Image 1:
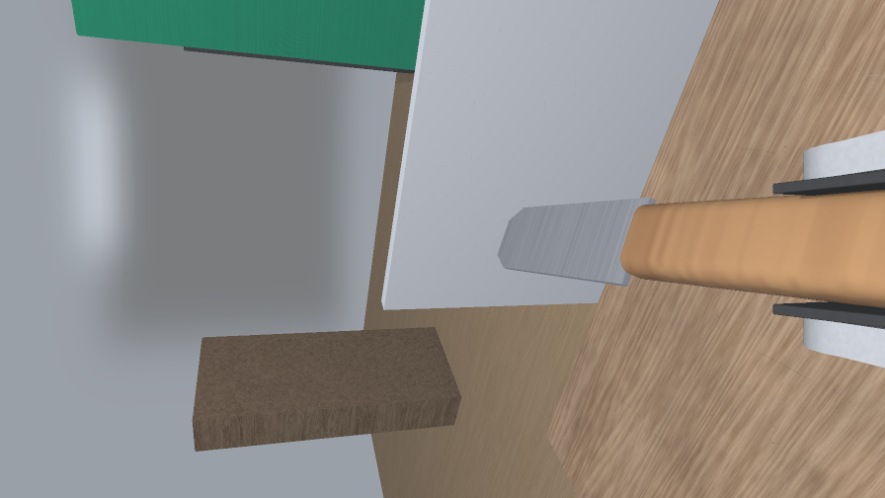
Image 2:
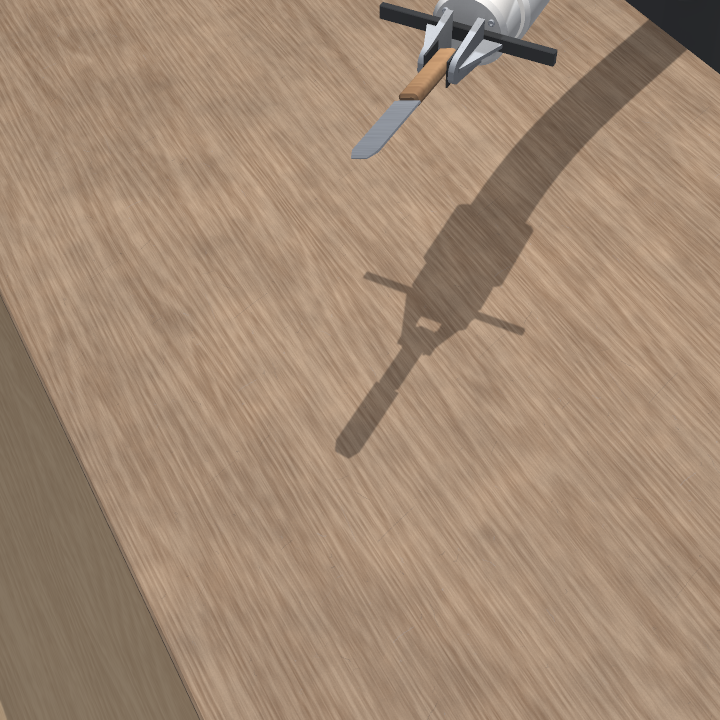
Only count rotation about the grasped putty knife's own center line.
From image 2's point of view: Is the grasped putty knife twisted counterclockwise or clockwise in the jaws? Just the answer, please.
Counterclockwise
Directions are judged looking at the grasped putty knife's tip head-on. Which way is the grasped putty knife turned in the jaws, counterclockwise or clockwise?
Counterclockwise
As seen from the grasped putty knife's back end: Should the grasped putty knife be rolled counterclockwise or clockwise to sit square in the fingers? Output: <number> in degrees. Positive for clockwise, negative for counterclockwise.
-20
